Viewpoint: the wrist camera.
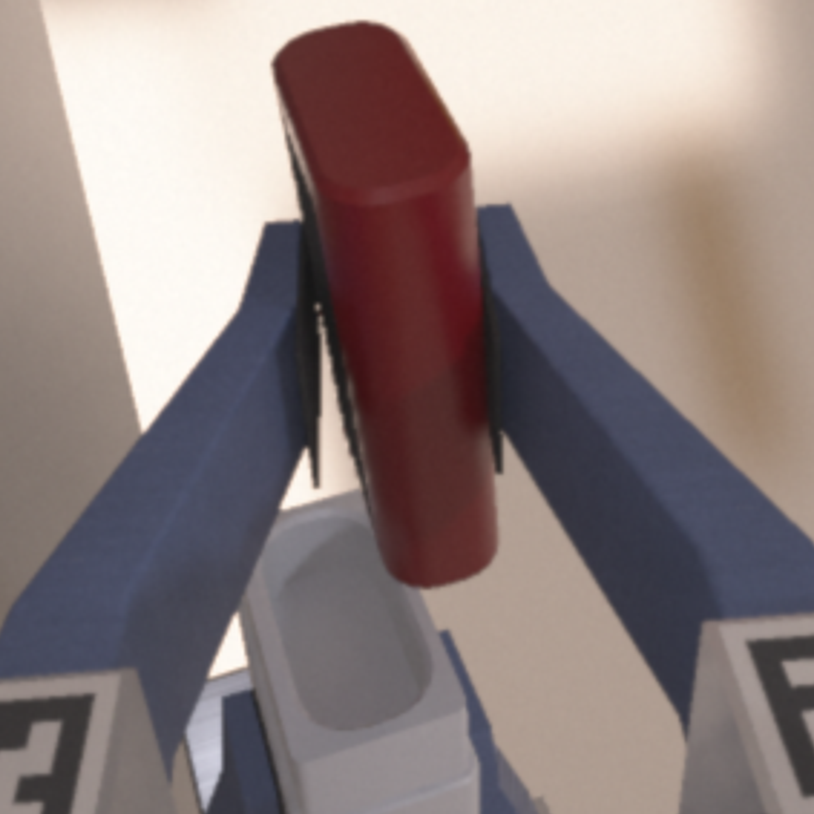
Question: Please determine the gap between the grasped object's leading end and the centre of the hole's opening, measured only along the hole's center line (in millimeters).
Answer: 17.4
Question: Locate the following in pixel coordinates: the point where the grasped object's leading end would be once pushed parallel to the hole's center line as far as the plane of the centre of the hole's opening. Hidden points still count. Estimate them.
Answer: (422, 567)
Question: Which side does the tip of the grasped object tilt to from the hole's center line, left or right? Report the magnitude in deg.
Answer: 3 degrees right
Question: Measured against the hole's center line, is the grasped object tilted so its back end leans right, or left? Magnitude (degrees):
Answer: 3 degrees left
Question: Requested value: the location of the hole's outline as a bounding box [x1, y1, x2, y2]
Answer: [260, 512, 425, 724]
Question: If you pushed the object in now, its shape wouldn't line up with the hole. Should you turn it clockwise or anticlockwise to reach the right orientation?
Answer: Turn it anticlockwise.
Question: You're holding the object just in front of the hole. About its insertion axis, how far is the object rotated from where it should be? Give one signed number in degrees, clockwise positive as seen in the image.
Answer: +4°
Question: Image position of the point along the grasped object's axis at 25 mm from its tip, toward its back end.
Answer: (400, 362)
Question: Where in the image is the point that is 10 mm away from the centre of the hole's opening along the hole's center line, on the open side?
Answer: (333, 562)
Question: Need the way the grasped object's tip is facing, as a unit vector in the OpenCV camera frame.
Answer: [0.09, 0.76, 0.64]
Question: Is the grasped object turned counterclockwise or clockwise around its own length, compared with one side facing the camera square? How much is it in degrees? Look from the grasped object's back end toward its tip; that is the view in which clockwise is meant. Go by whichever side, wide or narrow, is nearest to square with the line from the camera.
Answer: 9 degrees counterclockwise
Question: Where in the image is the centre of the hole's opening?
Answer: (338, 608)
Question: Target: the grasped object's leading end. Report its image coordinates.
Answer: (417, 486)
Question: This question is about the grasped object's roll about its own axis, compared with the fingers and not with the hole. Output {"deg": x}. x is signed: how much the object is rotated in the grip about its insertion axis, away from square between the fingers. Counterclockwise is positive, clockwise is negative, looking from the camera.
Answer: {"deg": 12}
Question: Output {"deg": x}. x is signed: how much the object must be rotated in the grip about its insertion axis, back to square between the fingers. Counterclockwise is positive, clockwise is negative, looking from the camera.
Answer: {"deg": -12}
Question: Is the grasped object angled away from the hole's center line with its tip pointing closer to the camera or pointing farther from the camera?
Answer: Farther
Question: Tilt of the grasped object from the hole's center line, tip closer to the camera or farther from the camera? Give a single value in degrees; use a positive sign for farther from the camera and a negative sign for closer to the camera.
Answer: 5
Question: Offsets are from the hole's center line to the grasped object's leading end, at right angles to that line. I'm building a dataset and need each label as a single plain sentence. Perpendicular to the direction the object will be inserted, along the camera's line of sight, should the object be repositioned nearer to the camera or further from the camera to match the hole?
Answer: It should be repositioned nearer to the camera.
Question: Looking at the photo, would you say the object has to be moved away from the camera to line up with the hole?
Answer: No
